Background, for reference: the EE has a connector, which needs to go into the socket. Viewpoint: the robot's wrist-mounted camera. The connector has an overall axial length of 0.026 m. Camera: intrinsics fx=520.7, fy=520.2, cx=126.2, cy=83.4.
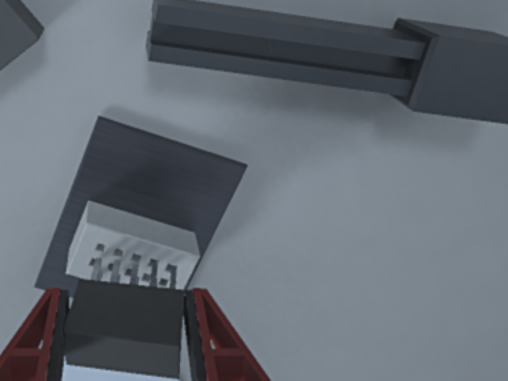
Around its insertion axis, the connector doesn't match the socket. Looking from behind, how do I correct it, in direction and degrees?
Clockwise by 20°
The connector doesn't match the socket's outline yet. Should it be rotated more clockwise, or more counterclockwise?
It should be rotated more clockwise.
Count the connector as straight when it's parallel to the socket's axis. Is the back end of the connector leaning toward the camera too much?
No
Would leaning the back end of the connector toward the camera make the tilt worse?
No
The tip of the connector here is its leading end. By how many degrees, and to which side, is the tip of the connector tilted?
10° to the right
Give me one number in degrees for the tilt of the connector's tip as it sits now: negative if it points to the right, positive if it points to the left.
-10°
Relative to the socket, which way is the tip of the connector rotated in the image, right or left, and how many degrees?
Right, 10 degrees
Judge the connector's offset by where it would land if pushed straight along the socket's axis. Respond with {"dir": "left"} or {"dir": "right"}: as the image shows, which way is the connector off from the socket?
{"dir": "right"}
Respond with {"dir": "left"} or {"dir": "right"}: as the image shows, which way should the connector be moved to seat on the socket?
{"dir": "left"}
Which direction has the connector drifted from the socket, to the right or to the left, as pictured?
It has drifted to the right.
